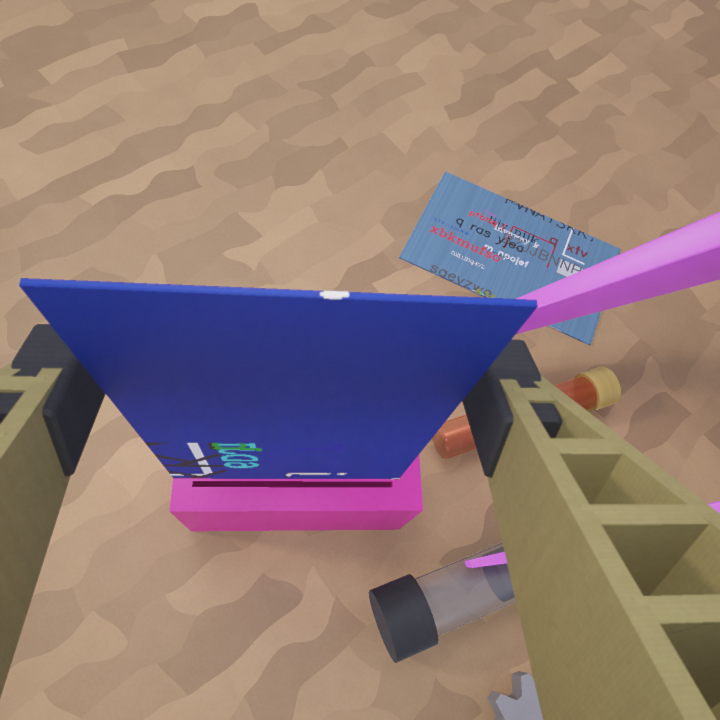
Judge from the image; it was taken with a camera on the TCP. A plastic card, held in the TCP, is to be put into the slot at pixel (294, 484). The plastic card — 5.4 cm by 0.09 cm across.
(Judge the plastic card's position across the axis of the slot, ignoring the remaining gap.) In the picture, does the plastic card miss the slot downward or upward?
It misses downward in the picture.
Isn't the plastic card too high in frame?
No
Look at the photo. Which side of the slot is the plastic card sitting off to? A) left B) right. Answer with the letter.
A
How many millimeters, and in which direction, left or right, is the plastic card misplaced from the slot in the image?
1.4 mm, left
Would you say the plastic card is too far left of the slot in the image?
Yes
